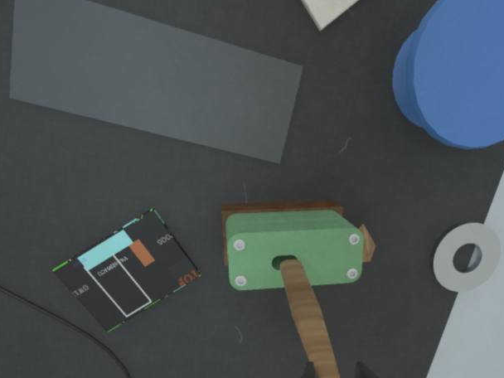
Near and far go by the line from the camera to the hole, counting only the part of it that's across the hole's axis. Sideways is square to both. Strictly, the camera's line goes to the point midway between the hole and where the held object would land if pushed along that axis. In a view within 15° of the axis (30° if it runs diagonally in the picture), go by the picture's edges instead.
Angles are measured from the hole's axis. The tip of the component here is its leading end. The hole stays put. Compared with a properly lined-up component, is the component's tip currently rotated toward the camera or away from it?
The tip is rotated 2° away from the camera.

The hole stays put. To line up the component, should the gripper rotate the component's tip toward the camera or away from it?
Rotate the tip 2° toward the camera.

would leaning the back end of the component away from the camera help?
yes

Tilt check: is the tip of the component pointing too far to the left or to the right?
right

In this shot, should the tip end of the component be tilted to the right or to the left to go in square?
It should be tilted to the left.

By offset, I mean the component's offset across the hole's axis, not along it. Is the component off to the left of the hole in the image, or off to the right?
It's off to the right.

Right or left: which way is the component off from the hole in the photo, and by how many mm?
Right, 2.1 mm

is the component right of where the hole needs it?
yes
